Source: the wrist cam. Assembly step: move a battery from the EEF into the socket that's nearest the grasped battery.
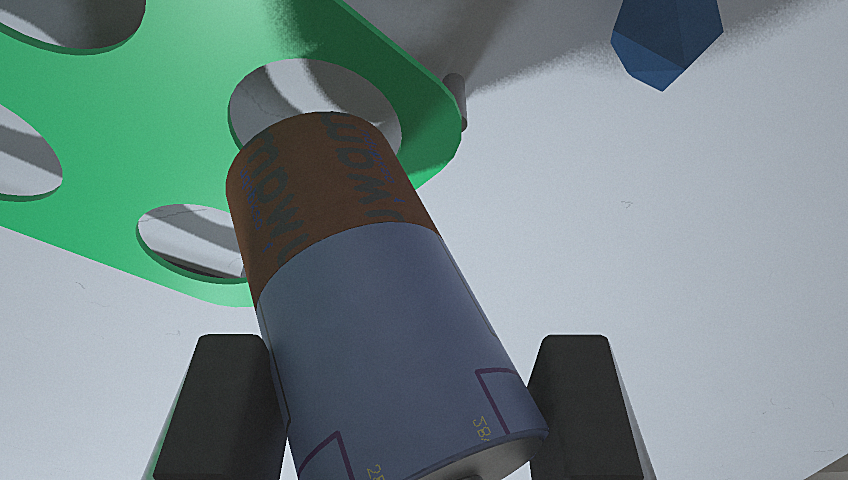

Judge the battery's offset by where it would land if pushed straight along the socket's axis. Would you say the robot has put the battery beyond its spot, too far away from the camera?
Yes
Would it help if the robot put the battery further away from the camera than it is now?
No
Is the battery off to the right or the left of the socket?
It's off to the right.
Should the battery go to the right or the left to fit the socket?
It should go to the left.
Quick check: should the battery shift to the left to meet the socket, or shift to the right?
It should shift to the left.
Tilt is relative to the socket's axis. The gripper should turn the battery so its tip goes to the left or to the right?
So the tip goes to the right.
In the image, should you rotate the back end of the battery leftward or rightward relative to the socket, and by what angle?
Leftward, 23°
